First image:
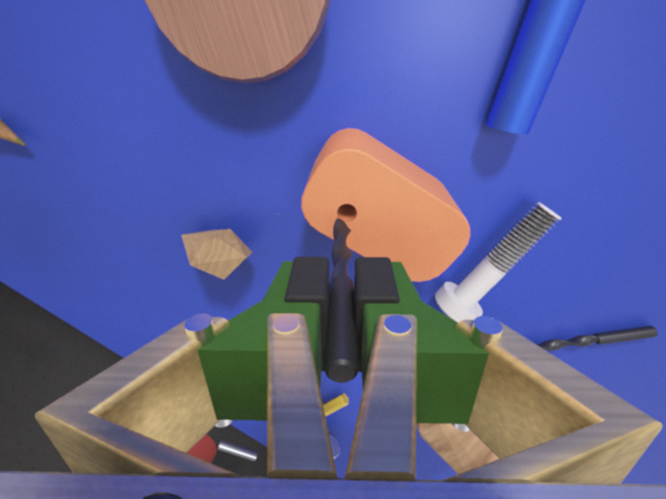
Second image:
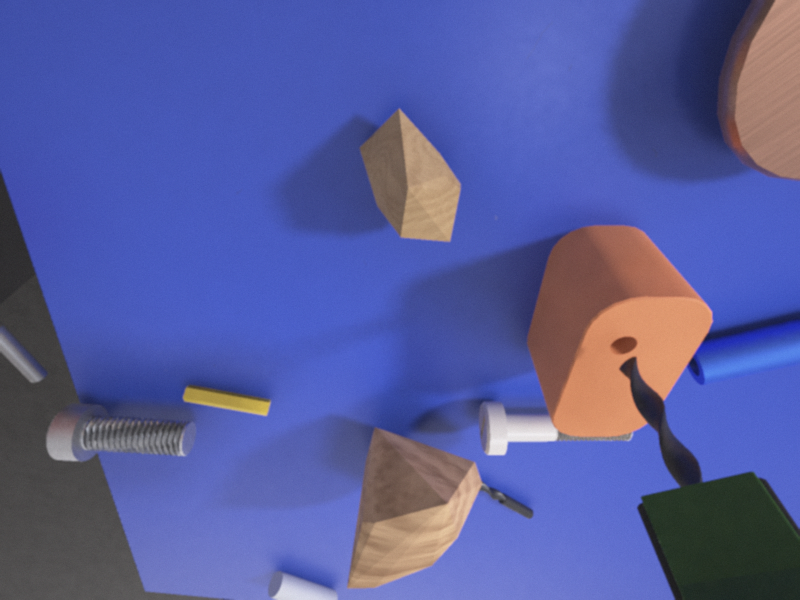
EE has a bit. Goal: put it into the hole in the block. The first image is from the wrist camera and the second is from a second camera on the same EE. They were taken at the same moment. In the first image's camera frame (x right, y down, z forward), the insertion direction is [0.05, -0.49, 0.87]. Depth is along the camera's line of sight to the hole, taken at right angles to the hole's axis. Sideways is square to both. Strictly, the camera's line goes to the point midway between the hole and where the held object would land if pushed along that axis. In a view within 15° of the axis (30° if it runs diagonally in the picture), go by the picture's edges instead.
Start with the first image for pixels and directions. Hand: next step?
Move the bit 1 mm right and 1 mm closer to the camera. Then push it straight in.
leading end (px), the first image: [342, 224]
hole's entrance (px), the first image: [346, 213]
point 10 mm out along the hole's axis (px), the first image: [346, 224]
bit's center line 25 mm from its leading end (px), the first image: [341, 263]
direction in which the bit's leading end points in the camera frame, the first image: [0.02, -0.50, 0.87]
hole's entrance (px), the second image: [623, 345]
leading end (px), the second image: [627, 363]
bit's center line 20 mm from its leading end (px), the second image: [663, 430]
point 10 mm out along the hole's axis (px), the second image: [638, 373]
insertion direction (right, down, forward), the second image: [0.01, -0.63, 0.77]
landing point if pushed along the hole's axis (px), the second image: [617, 344]
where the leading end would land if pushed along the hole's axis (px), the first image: [342, 216]
